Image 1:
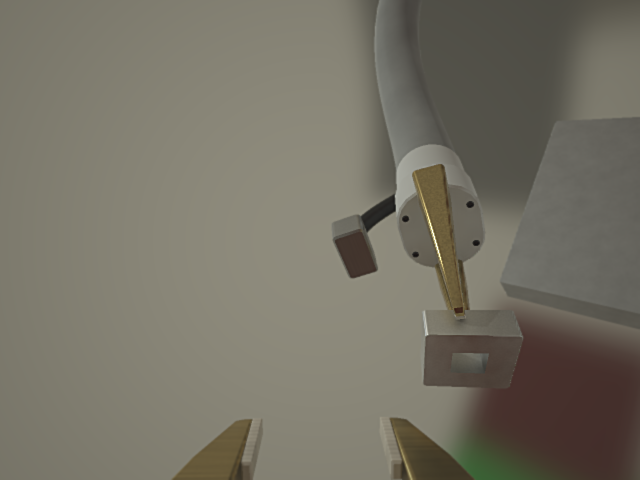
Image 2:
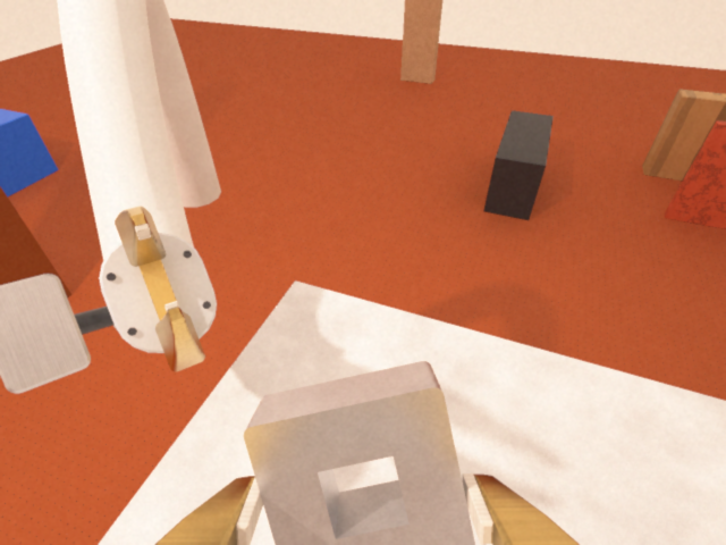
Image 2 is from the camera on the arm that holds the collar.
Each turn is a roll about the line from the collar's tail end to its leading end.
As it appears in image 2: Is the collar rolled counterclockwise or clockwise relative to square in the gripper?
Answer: counterclockwise

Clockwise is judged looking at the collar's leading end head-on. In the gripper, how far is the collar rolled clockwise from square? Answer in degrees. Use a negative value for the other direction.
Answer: 12

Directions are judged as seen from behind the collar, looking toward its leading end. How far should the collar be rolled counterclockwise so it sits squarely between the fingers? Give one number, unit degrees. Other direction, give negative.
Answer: -12

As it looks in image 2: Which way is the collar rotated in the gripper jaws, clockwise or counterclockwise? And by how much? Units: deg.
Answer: 12 deg counterclockwise
